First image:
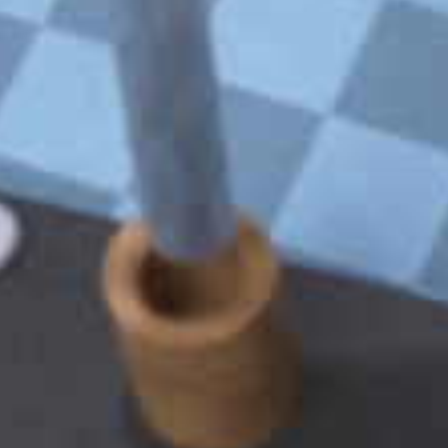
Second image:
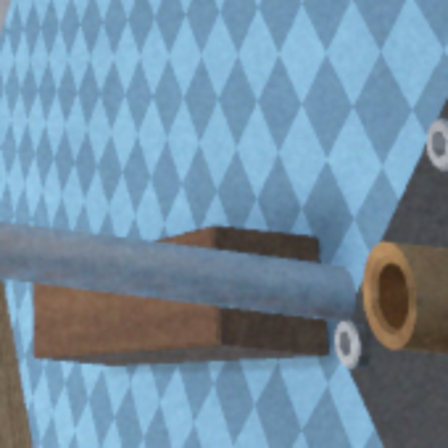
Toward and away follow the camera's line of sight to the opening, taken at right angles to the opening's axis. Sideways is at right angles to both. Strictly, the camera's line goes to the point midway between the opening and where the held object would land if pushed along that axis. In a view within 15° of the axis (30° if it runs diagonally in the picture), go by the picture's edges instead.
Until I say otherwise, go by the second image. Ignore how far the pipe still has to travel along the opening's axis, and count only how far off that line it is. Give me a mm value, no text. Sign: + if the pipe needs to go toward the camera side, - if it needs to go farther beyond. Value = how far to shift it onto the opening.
-0.6
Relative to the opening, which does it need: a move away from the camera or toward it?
away
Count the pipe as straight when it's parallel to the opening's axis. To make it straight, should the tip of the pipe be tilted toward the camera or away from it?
The tip should be tilted 4° toward the camera.
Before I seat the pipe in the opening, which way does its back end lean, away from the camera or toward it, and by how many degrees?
Toward the camera, by 4 degrees.
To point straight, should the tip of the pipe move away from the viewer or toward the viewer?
toward
